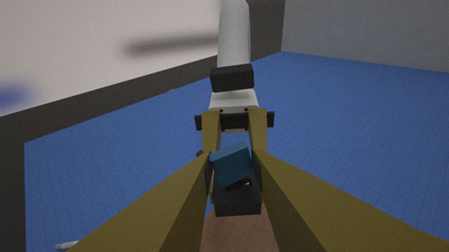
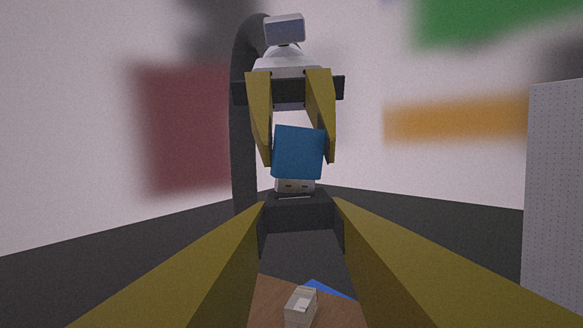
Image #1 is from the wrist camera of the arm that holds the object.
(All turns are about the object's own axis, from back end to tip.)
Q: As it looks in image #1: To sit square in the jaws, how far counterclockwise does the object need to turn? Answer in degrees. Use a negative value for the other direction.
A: -16.4
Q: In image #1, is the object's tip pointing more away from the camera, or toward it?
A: away
